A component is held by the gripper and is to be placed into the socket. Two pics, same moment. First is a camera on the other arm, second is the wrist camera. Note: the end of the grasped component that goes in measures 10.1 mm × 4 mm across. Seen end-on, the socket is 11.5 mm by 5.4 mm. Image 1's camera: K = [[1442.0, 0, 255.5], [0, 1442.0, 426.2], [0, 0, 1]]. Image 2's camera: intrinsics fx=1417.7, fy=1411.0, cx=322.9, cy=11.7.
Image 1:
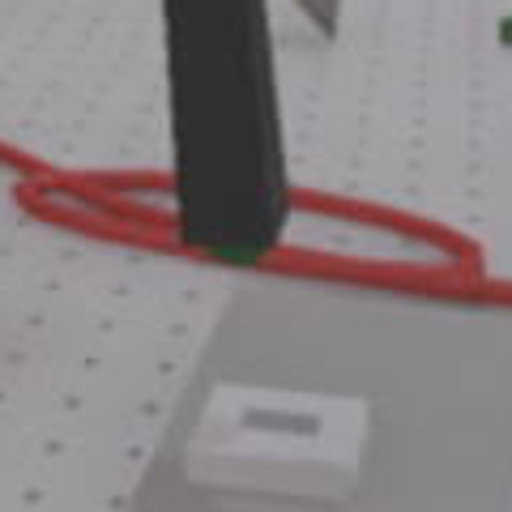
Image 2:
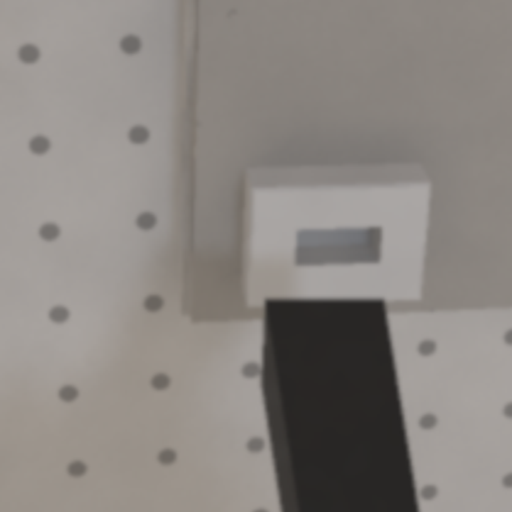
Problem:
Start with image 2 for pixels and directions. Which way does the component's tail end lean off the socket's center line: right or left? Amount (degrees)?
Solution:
4.5° left

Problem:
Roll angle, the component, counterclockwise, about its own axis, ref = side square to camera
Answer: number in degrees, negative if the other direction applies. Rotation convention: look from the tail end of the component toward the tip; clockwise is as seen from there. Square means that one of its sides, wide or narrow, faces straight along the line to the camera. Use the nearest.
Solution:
-10.8

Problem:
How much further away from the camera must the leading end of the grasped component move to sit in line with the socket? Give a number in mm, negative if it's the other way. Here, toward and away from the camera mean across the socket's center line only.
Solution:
6.2

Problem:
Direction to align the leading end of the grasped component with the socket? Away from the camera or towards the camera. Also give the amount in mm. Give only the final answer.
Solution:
6.2 mm away

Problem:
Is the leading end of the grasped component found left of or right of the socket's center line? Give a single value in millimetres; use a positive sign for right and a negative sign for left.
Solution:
-5.2
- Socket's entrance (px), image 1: (280, 421)
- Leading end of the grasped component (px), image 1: (239, 262)
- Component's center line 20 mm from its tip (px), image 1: (226, 128)
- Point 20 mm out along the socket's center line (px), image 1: (281, 300)
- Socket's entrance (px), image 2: (338, 246)
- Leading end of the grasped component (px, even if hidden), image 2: (317, 315)
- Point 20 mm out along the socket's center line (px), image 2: (368, 328)
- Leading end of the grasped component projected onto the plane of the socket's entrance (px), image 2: (288, 220)
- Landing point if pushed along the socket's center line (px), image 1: (240, 401)

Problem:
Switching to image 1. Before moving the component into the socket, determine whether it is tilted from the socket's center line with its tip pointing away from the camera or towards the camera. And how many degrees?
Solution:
1.3° away
